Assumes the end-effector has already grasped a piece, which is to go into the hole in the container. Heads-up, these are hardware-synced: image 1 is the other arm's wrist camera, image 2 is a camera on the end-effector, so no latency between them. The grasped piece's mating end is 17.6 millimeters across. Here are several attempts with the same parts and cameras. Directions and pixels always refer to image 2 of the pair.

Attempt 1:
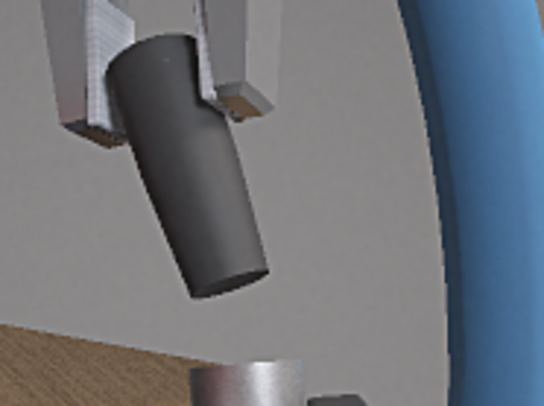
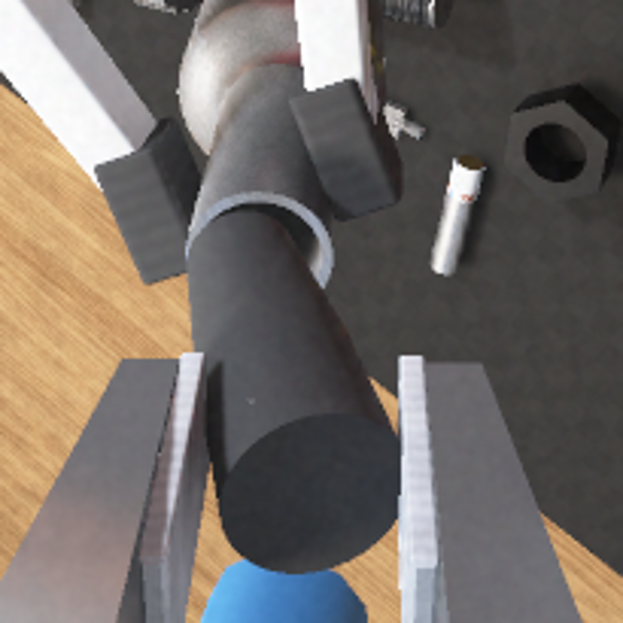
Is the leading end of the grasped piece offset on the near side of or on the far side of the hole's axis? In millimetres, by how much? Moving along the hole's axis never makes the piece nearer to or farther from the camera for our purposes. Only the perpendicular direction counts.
Near side, 8 mm

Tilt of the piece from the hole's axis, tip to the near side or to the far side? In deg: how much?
Far side, 4°

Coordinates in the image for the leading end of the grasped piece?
(241, 259)

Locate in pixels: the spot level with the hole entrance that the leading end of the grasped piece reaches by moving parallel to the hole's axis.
(249, 207)

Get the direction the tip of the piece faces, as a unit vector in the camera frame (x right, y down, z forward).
[-0.25, -0.35, 0.90]

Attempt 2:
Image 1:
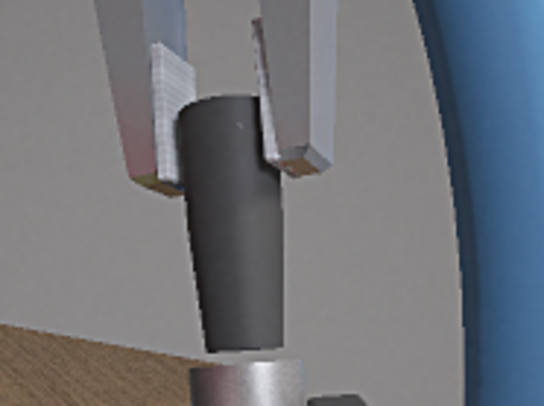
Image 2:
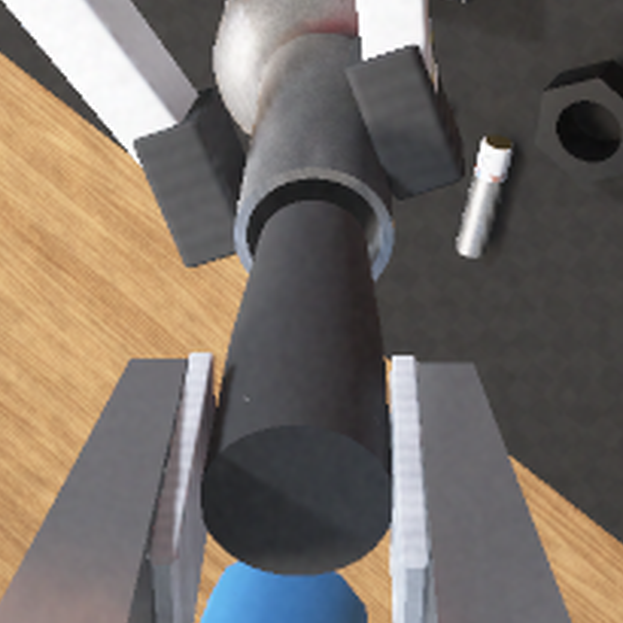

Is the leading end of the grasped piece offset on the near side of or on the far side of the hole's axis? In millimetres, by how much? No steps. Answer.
0 mm

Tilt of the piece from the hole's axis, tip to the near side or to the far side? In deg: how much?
0°

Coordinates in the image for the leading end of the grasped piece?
(313, 247)

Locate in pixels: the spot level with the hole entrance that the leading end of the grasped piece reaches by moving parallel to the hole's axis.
(313, 237)

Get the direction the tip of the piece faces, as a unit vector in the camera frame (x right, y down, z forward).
[0.00, -0.40, 0.92]

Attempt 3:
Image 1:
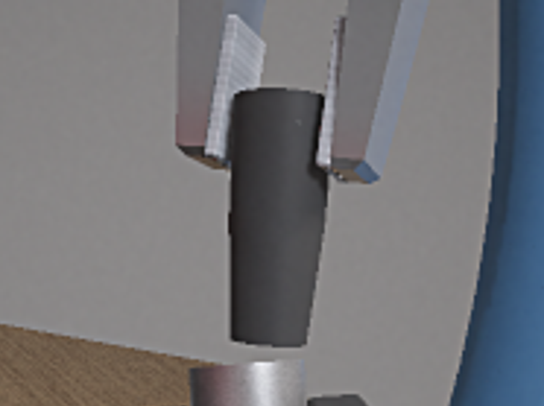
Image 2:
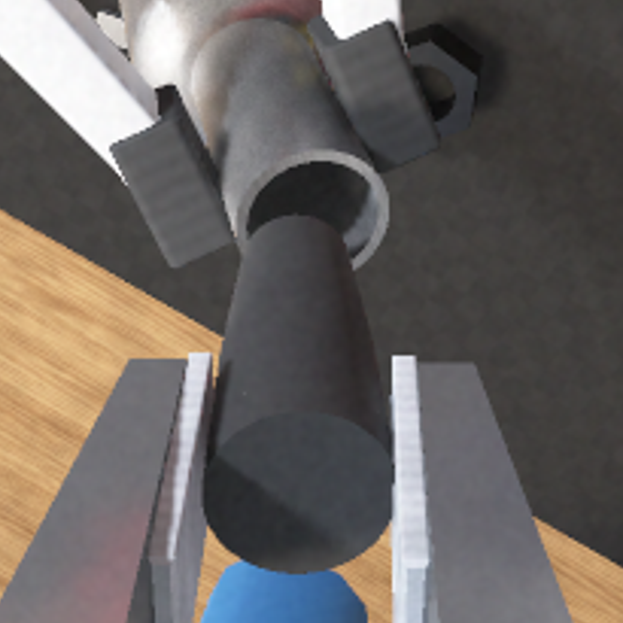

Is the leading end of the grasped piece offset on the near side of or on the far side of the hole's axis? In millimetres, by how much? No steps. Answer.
Far side, 3 mm

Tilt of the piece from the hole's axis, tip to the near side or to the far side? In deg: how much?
Far side, 8°

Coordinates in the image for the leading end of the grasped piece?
(295, 263)

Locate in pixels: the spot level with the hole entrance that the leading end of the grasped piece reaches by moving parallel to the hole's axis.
(290, 248)

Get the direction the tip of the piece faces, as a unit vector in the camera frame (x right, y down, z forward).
[-0.06, -0.33, 0.94]

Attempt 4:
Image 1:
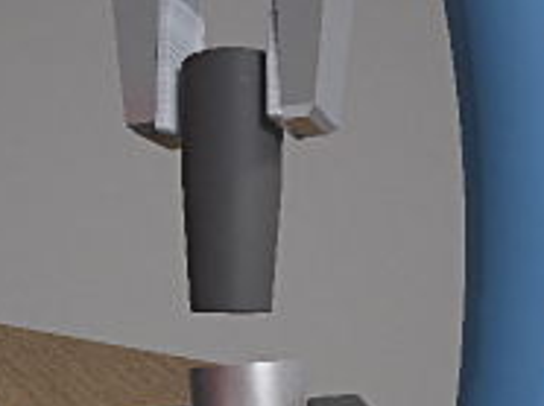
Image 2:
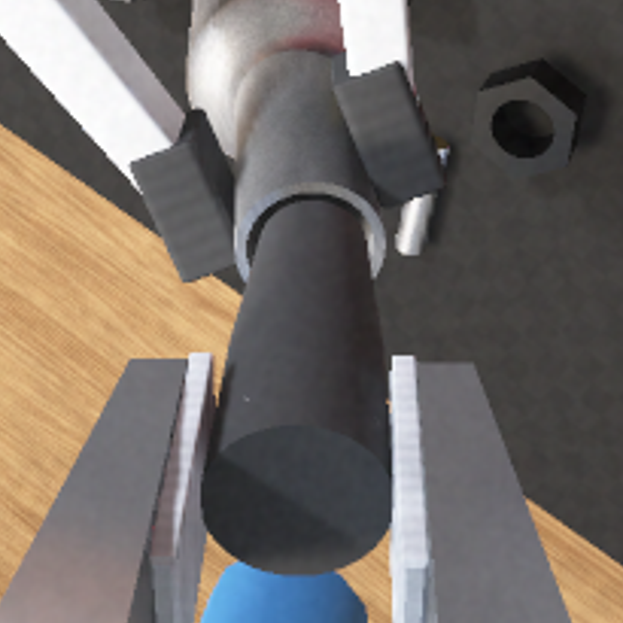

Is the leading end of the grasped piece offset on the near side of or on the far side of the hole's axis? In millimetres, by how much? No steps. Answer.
Near side, 6 mm

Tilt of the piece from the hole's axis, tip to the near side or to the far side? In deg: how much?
0°

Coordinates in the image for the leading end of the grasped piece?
(313, 247)

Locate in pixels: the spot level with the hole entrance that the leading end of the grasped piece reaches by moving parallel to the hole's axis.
(309, 211)

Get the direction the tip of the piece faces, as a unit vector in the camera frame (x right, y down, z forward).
[0.00, -0.40, 0.92]
